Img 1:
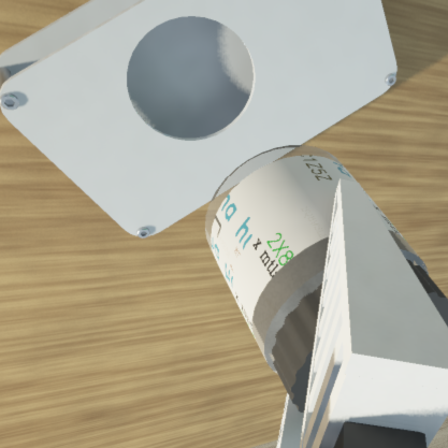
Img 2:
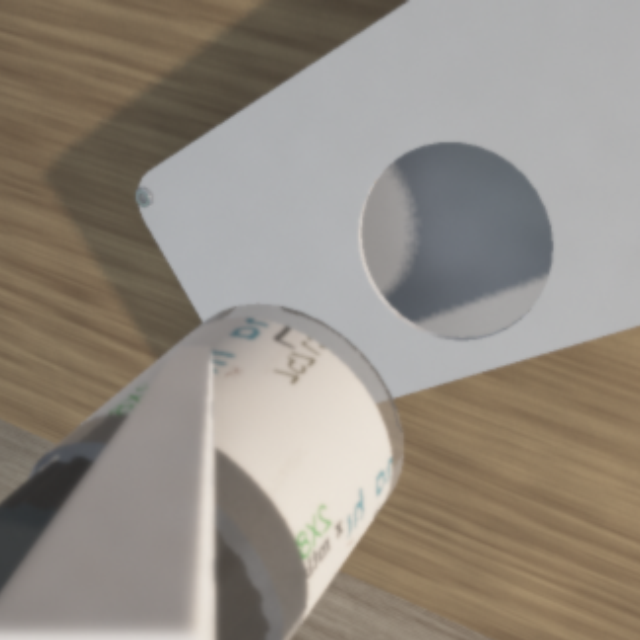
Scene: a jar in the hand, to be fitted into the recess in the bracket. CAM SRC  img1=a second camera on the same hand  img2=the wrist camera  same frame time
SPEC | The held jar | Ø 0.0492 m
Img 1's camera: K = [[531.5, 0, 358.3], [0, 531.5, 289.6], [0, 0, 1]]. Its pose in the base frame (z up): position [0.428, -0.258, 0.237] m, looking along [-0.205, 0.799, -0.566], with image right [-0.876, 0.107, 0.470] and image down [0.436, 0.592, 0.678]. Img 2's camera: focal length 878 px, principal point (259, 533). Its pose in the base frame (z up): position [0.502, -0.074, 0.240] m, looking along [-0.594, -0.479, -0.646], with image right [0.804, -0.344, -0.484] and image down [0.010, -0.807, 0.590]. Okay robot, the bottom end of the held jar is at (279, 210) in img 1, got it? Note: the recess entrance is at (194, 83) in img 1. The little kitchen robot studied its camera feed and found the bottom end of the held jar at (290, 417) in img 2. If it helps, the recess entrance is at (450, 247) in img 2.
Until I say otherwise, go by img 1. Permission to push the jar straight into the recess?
Yes. It's lined up and straight, so slide it straight in.
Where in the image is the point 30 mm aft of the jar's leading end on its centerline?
(320, 272)
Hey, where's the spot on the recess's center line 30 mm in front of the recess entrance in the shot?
(217, 119)
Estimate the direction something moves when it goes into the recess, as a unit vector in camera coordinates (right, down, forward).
[-0.47, -0.68, 0.57]
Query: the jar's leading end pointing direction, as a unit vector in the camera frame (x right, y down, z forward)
[-0.47, -0.68, 0.57]
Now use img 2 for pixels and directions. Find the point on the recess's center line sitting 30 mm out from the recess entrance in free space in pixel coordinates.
(407, 295)
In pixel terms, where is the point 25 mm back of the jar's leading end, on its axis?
(225, 489)
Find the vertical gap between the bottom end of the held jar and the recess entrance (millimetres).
88 mm
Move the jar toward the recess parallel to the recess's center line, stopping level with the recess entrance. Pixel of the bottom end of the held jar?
(446, 246)
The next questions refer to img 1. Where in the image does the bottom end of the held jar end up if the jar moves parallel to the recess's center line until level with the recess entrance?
(197, 83)
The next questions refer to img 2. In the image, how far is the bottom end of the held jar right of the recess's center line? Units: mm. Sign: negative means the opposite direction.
-1
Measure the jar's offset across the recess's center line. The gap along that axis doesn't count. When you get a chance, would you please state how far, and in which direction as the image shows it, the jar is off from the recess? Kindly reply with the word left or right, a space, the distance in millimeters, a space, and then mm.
left 1 mm
